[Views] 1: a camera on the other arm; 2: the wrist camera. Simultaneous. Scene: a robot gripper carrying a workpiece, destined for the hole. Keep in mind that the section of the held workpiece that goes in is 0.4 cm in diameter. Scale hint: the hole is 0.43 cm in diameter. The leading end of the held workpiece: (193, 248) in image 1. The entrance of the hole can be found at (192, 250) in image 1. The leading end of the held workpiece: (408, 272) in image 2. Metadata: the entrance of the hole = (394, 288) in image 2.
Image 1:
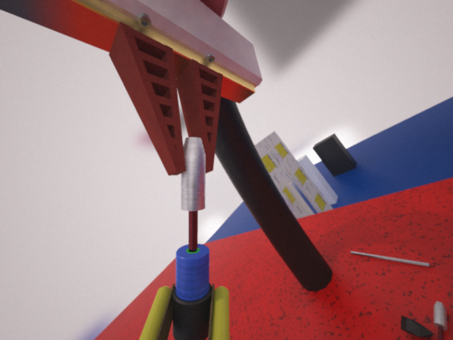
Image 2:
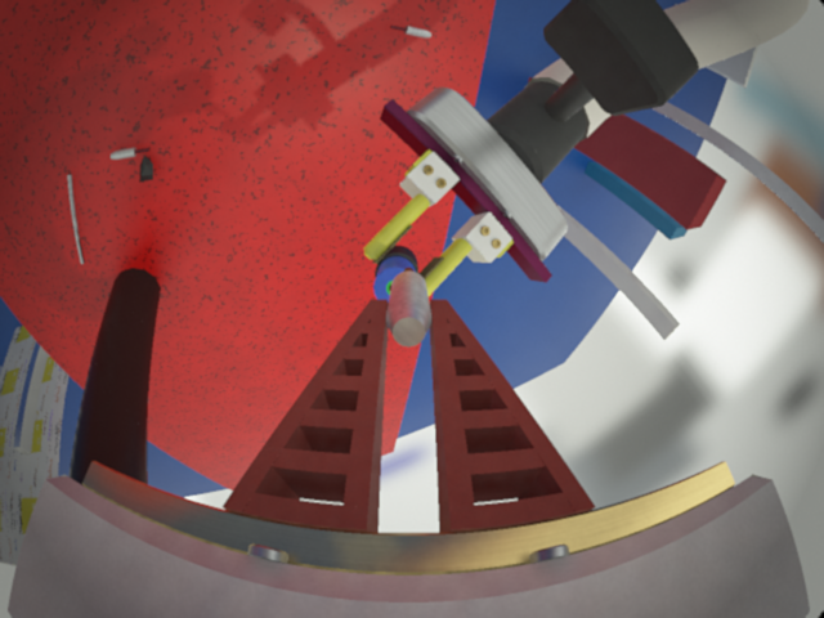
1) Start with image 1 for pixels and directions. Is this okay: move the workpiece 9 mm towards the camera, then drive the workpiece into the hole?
Not yet. That move goes the wrong way. Shift the workpiece 9 mm away from the camera. Then guide it straight in.
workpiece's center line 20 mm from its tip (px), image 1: (193, 203)
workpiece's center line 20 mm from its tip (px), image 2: (408, 290)
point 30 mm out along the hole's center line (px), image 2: (390, 320)
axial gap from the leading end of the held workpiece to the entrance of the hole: 5 mm
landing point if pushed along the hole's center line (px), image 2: (408, 268)
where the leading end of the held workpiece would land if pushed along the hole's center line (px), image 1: (193, 259)

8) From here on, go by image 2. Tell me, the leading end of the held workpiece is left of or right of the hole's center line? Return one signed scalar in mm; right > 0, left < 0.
5
